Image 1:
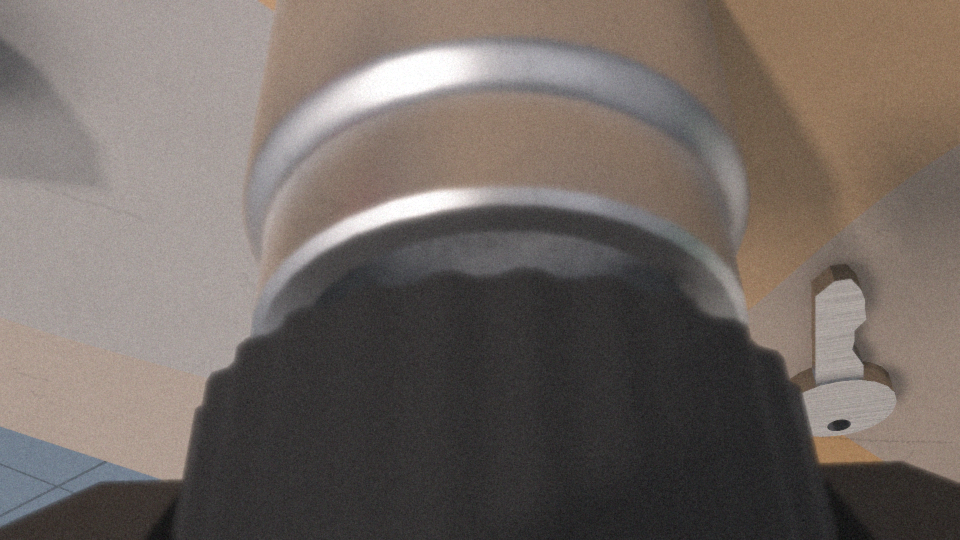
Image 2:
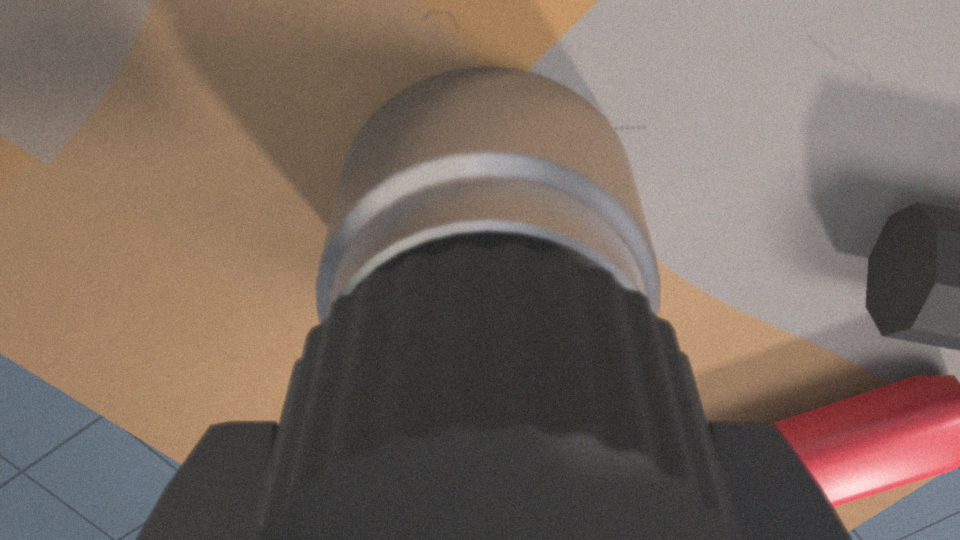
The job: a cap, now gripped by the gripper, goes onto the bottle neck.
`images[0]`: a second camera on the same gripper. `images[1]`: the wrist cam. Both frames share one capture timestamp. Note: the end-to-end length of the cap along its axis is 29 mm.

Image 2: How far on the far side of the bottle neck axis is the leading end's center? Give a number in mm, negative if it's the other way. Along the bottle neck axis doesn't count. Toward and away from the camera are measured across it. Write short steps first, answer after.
Image 2: leading end at (491, 416), bottle neck at (488, 370)
Image 1: leading end at (499, 452), bottle neck at (499, 362)
Let g be the gap along the axis, d the offset away from image 2's camera, and s the offset to the right in image 2
s ≈ 0.3 mm
In image 2 it looks 5.5 mm out along the axis: 0.62 g + 0.79 d = 5.5
In image 1 it looks 7.3 mm out along the axis: 0.84 g - 0.55 d + 0.01 s = 7.3
Solving: g = 8.7 mm, d = 0.1 mm
Answer: 0.1

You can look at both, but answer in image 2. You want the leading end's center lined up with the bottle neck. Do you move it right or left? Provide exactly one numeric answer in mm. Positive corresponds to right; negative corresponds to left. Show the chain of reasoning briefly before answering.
Leading end at (491, 416), bottle neck at (488, 370)
Gap along the axis ≈ 8.8 mm
Pushed straight on, it lands at (491, 370)
Its miss has a component of 2.3 px right
Scale that way ≈ 7.9 px/mm
Offset = 2.3 / 7.9 = 0.3 mm
Answer: -0.3

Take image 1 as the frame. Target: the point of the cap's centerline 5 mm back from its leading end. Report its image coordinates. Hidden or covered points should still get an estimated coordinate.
(500, 510)

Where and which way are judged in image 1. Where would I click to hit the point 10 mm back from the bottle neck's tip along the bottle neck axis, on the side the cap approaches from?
(503, 466)

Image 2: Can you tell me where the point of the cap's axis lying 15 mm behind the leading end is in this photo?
(493, 508)

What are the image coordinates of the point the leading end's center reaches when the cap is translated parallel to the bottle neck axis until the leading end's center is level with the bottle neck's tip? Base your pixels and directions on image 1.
(496, 361)

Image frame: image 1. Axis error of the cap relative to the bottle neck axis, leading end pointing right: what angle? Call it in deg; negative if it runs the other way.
0

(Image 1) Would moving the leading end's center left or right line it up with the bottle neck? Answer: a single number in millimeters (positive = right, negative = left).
0.3
